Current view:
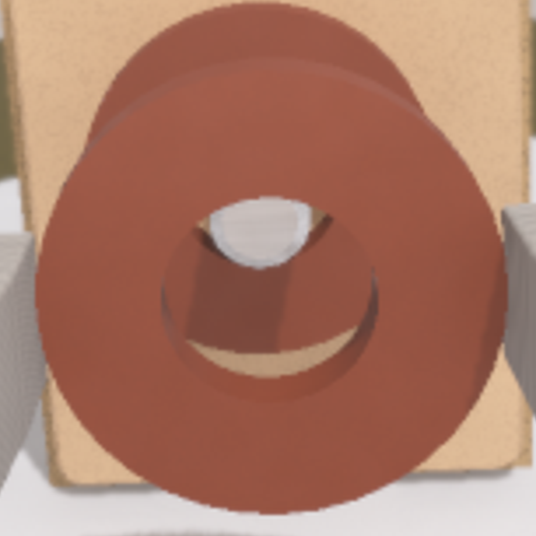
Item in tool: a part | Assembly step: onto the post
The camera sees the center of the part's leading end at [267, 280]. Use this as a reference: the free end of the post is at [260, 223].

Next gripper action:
It's lined up and straight, so slide it straight on.
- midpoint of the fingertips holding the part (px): [268, 295]
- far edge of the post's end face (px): [261, 258]
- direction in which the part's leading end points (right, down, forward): [0.08, -0.29, 0.95]
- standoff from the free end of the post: 32 mm
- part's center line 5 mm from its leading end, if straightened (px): [268, 293]
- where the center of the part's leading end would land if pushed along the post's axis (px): [263, 210]
